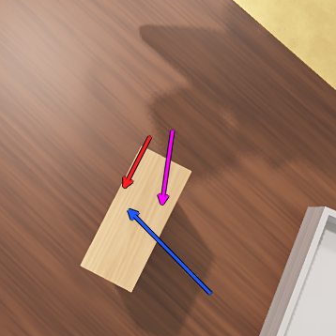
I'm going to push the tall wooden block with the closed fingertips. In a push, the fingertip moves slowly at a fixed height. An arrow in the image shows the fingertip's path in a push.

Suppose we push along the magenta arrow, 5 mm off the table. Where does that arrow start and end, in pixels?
From (172, 131) to (162, 203)

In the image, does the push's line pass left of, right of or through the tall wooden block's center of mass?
Right of it

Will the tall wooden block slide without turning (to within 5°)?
No
